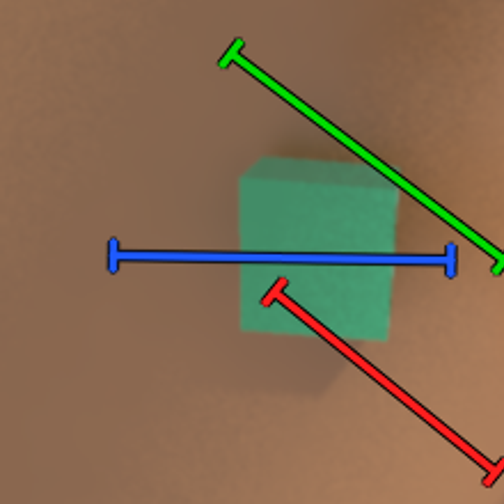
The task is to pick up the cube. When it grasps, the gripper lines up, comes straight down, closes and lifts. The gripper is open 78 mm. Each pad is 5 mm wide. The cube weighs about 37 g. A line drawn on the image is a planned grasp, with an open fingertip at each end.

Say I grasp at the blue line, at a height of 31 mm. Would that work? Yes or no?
Yes
